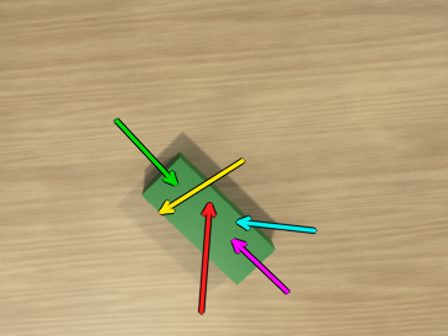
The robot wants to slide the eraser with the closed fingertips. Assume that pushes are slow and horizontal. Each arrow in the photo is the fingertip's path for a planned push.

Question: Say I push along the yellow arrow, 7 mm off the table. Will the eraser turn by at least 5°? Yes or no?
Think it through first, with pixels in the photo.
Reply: The push goes from (242, 160) to (161, 211).
In the photo, it goes mostly left.
The center of mass is at (208, 218).
The push's line passes above the center of mass.
Pushing left, above the center of mass, turns it counterclockwise.
Answer: Yes
